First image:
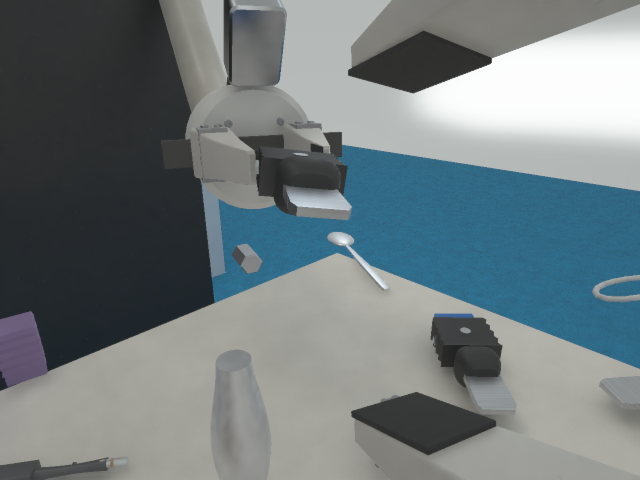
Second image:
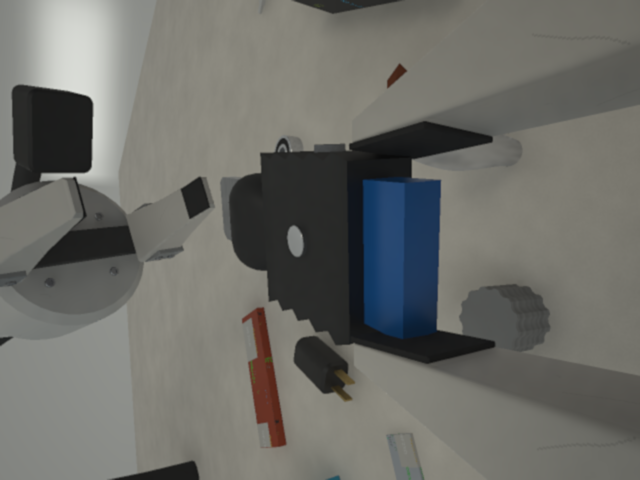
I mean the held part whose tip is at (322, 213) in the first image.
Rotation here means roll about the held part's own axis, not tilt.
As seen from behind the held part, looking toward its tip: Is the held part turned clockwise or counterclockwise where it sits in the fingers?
Counterclockwise
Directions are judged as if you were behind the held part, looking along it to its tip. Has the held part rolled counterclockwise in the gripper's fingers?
Yes
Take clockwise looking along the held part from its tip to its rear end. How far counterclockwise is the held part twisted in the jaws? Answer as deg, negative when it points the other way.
-8
